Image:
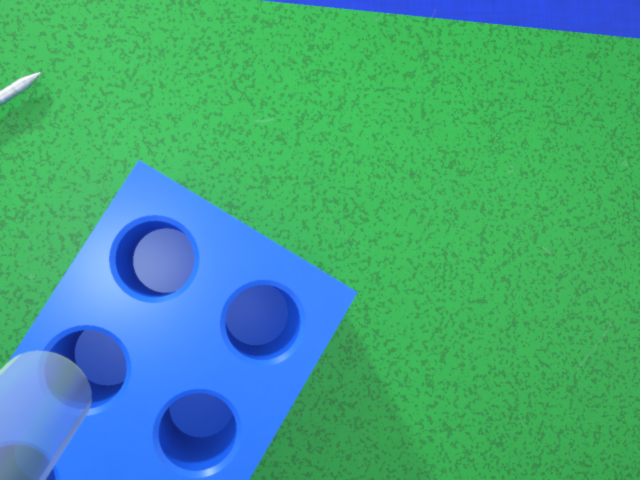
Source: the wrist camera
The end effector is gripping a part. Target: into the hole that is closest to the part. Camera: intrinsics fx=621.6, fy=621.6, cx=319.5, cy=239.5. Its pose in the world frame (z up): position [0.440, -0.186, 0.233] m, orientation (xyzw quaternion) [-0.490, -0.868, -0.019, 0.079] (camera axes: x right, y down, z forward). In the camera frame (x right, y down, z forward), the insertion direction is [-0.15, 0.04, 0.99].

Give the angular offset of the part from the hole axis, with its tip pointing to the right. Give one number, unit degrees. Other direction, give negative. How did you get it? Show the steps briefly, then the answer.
Tip at [46, 390]
10 mm back along its center line: [27, 415]
If it were straight, that would be at [33, 399]
The difference has a component of 6.9 px to the left
At about 5.03 px/mm, that's 6.9 / 5.03 = 1.4 mm
Its back end leans asin(1.4 / 10) = 8° that way, so its tip points to the right
Answer: 8
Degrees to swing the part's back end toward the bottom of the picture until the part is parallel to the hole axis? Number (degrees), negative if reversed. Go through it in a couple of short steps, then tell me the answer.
Tip at [46, 390]
10 mm back along its center line: [27, 415]
If it were straight, that would be at [33, 399]
The difference has a component of 15.7 px toward the bottom of the picture
At about 4.8 px/mm, that's 15.7 / 4.8 = 3.3 mm
Its back end leans asin(3.3 / 10) = 19° that way, so its tip points toward the top of the picture
Answer: -19
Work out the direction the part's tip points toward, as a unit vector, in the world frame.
[-0.35, -0.05, -0.94]
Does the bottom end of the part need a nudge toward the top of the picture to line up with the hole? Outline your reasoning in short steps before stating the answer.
Tip at [46, 390], hole at [84, 370]
Gap along the axis ≈ 40.9 mm
Pushed straight in, it lands at [85, 363]
Its miss has a component of 6.9 px toward the top of the picture
Scale that way ≈ 3.46 px/mm
Offset = 6.9 / 3.46 = 2.0 mm
Answer: no
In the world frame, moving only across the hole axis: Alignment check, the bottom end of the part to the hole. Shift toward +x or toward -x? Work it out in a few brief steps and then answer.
Move to the right ≈ -0.3 mm, along [-0.51, 0.86, 0.00]
Move toward the bottom of the picture ≈ 2.0 mm, along [0.86, 0.51, 0.00]
x: -0.3 × -0.51 + 2.0 × 0.86 = 1.9 mm
Answer: +x
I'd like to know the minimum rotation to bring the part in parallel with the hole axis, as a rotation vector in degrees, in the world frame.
[3, -21, 0]
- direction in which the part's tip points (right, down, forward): [-0.01, -0.28, 0.96]
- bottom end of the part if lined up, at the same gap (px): [45, 399]
